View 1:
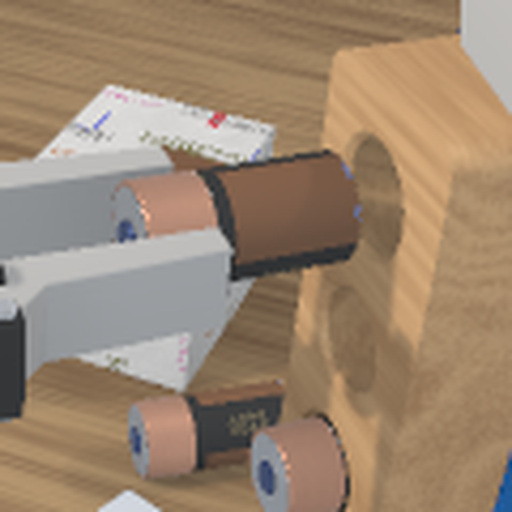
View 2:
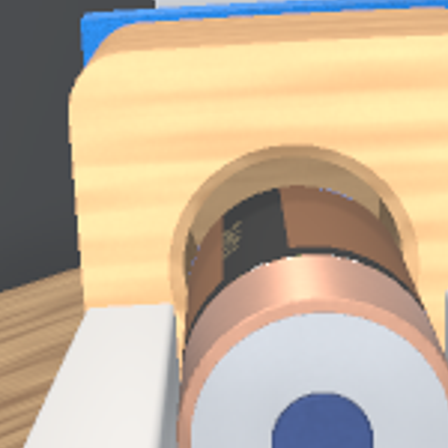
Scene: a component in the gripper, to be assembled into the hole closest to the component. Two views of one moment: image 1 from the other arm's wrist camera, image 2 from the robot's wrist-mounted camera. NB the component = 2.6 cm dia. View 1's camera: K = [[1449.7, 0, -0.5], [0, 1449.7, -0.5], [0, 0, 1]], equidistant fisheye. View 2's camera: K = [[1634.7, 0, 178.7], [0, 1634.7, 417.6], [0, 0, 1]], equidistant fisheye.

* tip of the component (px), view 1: (335, 205)
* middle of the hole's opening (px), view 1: (371, 197)
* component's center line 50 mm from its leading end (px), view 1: (130, 239)
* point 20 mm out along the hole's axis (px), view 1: (293, 210)
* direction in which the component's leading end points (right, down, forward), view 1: [0.97, -0.10, 0.24]
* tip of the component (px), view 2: (298, 292)
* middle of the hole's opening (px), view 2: (294, 268)
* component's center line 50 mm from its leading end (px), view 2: (322, 439)
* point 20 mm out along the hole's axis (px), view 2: (301, 312)
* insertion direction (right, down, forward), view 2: [0.03, -0.33, 0.94]
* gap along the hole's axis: 9 mm
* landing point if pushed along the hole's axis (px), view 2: (294, 273)
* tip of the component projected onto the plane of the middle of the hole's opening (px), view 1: (370, 199)
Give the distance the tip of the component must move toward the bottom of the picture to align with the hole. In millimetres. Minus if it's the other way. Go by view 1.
-1
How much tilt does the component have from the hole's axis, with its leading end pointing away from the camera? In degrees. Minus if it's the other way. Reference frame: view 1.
0
